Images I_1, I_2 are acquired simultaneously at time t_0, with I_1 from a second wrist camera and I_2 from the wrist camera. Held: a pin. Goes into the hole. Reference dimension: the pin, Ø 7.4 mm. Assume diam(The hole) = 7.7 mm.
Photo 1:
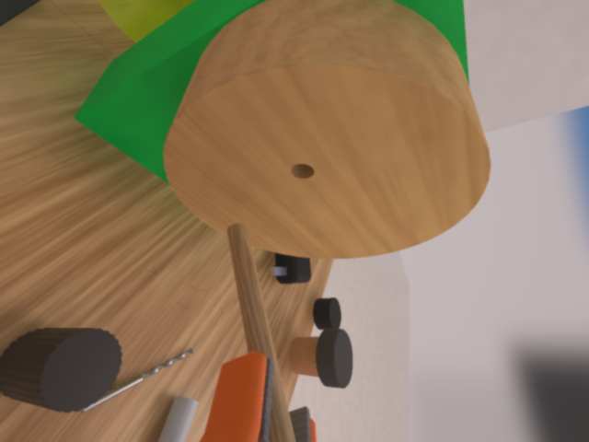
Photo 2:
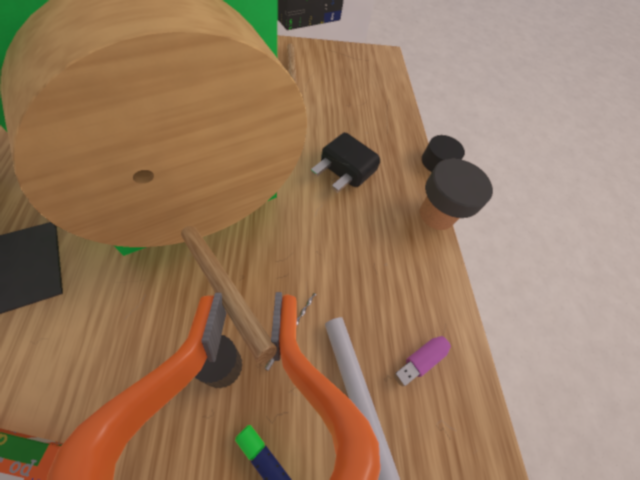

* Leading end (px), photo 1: x=236, y=228
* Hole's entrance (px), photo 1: x=302, y=171
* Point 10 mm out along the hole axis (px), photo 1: x=299, y=197
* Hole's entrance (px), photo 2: x=143, y=176
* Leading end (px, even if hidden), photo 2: x=188, y=232
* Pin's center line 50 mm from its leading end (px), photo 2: x=232, y=301
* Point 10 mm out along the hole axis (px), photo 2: x=150, y=195
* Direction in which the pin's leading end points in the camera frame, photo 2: [-0.58, -0.50, 0.64]
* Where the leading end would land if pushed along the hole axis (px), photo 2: x=180, y=212
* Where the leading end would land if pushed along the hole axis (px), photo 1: x=242, y=200
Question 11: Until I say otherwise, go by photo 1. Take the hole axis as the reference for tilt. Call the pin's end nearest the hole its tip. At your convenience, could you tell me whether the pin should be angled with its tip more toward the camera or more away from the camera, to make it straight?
Toward
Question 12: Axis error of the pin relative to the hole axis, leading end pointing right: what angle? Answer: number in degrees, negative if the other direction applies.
-20
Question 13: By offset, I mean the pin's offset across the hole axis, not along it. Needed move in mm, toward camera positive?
24 mm
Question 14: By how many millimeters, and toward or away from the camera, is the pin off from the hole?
24 mm away from the camera.
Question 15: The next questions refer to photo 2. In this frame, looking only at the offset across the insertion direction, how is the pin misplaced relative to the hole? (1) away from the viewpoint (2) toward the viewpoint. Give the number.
1
